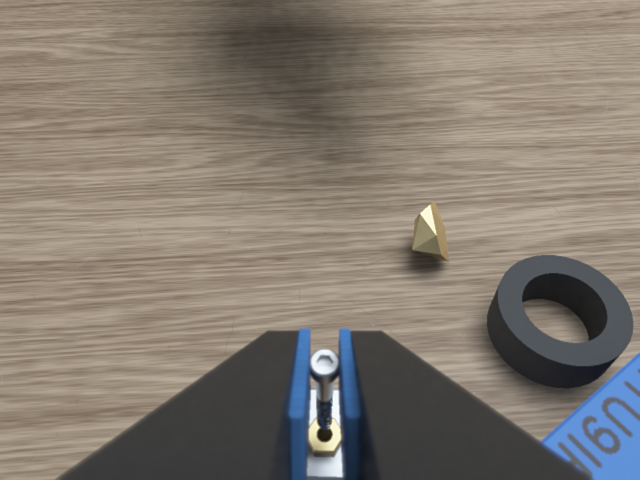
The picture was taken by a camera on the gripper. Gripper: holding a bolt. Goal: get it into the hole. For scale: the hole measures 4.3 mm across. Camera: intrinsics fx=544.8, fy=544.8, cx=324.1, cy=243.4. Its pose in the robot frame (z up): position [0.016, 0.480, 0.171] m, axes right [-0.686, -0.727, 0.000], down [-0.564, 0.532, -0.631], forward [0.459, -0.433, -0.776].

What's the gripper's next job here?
It's lined up and straight, so slide it straight in.

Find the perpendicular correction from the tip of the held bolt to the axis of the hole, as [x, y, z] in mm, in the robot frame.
[0.0, 0.0, 0.0]

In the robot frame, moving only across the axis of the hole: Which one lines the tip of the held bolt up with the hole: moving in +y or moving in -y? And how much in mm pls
0.0 mm

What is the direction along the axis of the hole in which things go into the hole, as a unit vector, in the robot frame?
[0.00, 0.00, -1.00]

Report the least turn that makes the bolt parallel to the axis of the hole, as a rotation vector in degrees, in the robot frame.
[0, 0, 0]

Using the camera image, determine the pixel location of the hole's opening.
(324, 434)

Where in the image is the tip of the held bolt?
(324, 421)

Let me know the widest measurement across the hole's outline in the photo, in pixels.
17

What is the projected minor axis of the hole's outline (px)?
16

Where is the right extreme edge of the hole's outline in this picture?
(332, 434)

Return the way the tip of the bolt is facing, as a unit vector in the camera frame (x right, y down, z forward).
[0.00, 0.63, 0.78]

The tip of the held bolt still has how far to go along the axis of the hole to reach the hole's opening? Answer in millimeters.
8.4 mm

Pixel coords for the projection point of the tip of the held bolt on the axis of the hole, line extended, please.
(324, 422)

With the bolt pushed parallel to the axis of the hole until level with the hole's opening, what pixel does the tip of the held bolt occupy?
(324, 434)
